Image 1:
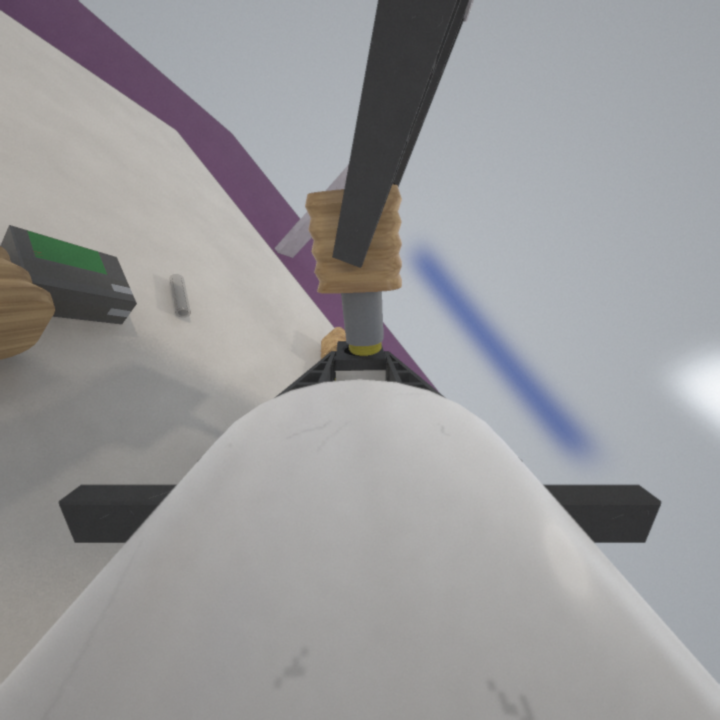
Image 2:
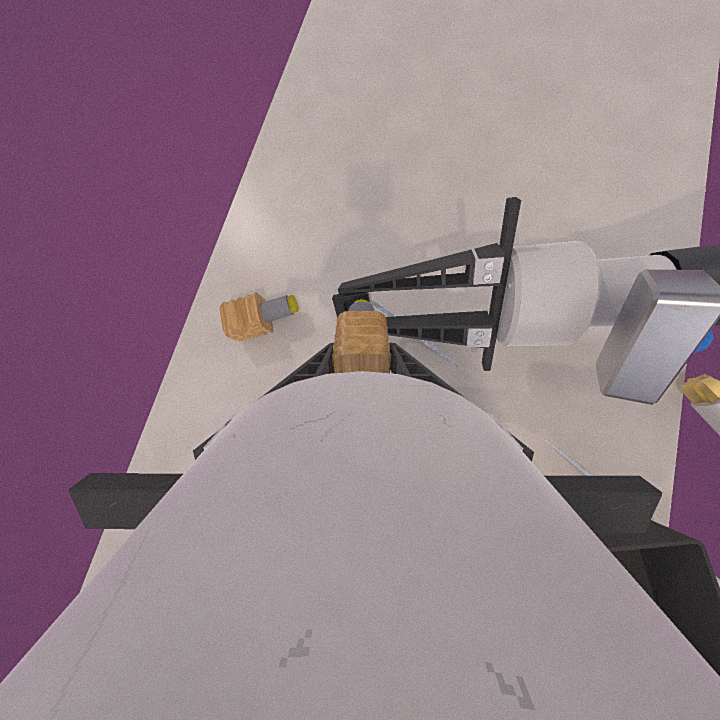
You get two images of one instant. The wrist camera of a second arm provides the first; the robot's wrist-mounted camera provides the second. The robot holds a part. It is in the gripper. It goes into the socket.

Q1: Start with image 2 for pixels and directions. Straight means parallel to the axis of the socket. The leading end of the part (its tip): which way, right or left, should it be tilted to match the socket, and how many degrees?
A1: Right, 4°

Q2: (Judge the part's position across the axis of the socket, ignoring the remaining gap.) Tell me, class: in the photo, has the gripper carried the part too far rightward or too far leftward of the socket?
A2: It has carried it too far rightward.

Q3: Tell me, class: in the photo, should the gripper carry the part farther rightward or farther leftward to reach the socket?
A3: It should carry it farther leftward.

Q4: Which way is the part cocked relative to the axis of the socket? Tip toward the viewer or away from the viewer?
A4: Toward

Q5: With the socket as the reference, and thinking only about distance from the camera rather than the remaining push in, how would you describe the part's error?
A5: Closer to the camera than the target

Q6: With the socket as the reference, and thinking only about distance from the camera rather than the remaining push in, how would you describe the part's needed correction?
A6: Further from the camera

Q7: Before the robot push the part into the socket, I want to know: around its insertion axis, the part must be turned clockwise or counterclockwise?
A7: Counterclockwise

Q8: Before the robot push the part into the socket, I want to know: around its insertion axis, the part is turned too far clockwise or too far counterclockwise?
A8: Too far clockwise
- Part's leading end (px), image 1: (365, 348)
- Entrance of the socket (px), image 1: (360, 349)
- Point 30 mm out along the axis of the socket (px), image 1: (360, 300)
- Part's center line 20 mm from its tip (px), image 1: (363, 315)
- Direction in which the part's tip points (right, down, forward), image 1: [0.07, 0.88, 0.46]
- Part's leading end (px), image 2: (361, 309)
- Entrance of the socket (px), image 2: (353, 312)
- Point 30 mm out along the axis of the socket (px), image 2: (349, 331)
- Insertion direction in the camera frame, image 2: [0.06, -0.61, 0.79]
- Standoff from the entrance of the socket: 3.6 mm
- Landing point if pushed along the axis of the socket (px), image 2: (361, 307)
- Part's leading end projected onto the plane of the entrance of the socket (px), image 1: (365, 354)

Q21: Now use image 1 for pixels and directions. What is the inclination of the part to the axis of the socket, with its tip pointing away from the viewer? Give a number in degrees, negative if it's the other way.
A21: 3

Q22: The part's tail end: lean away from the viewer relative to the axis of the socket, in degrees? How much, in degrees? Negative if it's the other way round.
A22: -3
